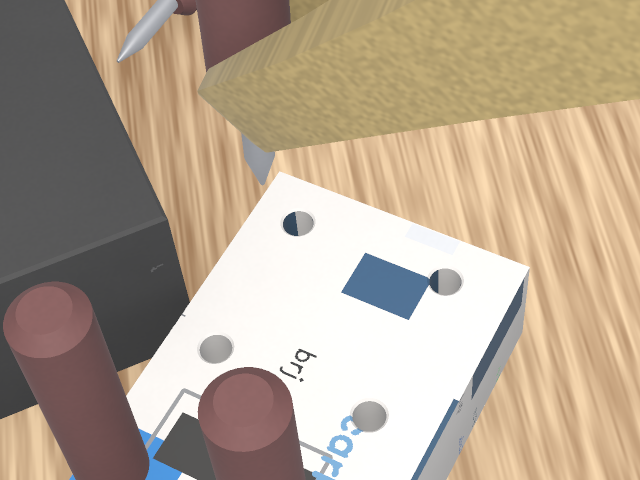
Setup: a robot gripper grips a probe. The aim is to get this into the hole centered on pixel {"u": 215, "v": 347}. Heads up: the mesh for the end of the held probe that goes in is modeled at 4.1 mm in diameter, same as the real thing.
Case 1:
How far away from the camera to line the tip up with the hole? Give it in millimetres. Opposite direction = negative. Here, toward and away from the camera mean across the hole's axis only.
-1.2

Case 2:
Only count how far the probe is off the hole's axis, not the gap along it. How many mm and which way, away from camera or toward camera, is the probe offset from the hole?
1.2 mm away from the camera.

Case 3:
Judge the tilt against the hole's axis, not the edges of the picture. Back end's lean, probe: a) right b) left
a

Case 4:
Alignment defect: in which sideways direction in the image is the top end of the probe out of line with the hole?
Right
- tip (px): (262, 183)
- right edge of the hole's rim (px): (231, 344)
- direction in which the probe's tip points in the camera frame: [0.03, 0.58, 0.82]
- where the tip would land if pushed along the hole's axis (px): (285, 326)
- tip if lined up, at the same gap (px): (180, 207)
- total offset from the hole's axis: 11.7 mm
